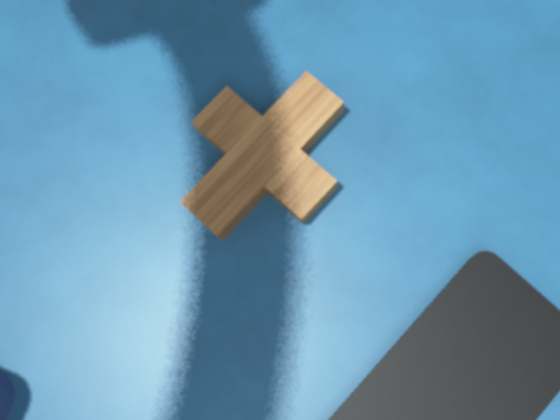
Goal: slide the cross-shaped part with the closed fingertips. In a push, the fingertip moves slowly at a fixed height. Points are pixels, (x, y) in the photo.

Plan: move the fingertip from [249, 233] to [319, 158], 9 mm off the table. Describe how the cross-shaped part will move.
It slides, and turns counterclockwise by about 35° (seen from above).
